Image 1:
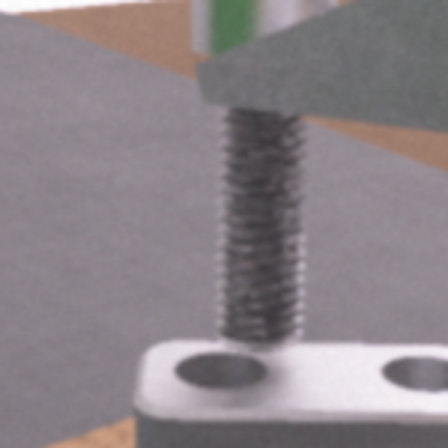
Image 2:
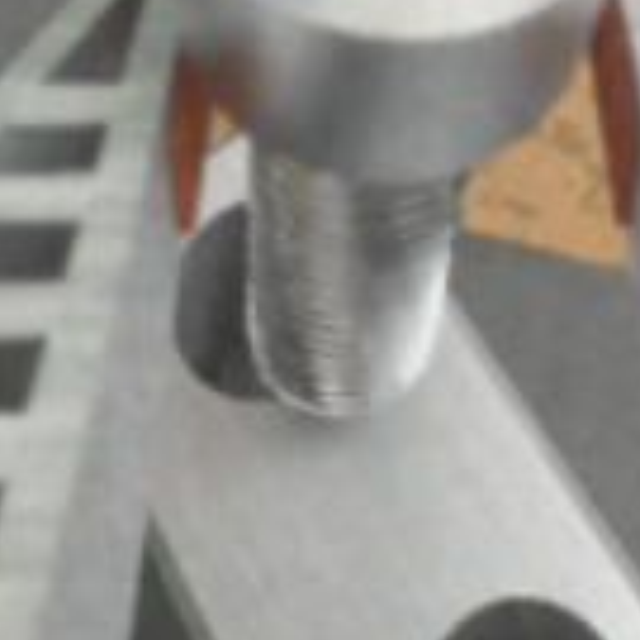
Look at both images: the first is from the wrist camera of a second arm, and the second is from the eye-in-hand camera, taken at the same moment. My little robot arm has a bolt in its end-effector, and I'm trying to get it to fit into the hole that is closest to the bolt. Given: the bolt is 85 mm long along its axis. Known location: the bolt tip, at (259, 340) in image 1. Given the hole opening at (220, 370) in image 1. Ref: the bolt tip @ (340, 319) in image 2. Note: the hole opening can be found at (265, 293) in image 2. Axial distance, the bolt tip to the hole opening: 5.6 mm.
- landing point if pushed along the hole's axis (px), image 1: (258, 362)
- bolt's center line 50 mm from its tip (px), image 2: (370, 79)
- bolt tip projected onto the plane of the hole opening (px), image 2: (342, 335)
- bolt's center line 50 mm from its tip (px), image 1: (263, 122)
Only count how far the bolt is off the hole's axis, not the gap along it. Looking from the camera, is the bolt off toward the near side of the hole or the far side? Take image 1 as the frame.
Far side
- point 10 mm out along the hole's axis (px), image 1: (221, 329)
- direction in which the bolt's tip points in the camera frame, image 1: [-0.04, 0.96, 0.27]
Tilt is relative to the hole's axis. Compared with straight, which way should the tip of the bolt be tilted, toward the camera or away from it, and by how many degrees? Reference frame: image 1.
Away from the camera, 6°
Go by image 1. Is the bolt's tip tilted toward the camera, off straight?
Yes.
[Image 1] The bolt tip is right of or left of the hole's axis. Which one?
right
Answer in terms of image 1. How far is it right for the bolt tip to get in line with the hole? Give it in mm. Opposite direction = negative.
-8.5
